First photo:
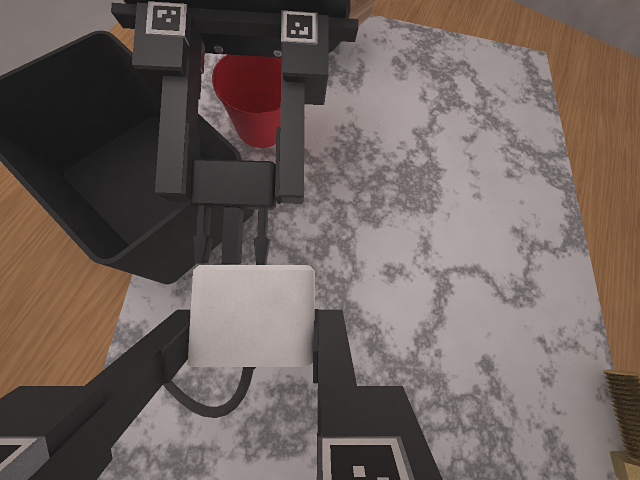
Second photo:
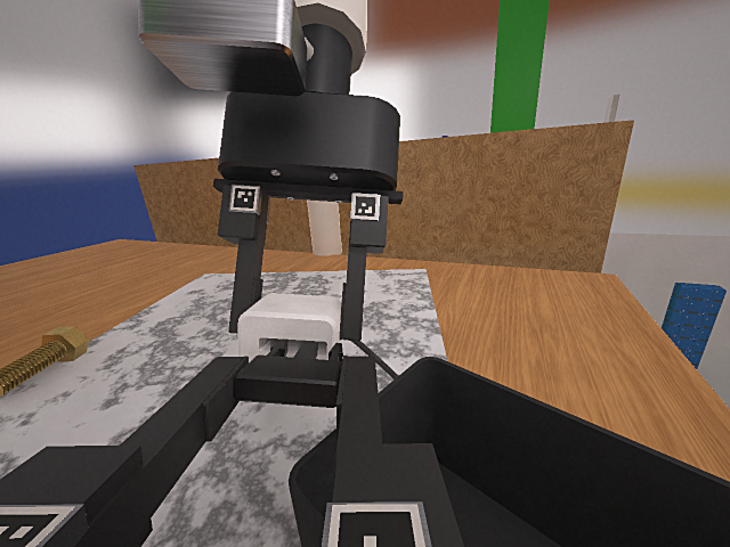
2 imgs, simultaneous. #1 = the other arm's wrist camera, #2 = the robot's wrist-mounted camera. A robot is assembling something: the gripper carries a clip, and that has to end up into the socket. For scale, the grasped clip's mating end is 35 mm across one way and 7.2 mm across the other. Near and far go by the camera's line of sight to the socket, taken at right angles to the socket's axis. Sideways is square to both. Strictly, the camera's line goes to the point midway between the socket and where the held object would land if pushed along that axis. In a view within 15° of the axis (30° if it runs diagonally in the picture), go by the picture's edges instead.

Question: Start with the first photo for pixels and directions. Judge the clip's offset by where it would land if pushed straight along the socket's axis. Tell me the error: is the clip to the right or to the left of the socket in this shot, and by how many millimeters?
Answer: To the left, 9.5 millimeters
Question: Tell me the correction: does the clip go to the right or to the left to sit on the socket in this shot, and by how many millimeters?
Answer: To the right, 9.5 millimeters
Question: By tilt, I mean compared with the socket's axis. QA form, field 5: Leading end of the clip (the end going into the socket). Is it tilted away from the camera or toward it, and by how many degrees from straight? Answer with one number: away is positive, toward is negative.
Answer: 5°
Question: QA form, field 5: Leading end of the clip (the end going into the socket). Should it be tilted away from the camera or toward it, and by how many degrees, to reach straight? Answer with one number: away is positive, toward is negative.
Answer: -5°
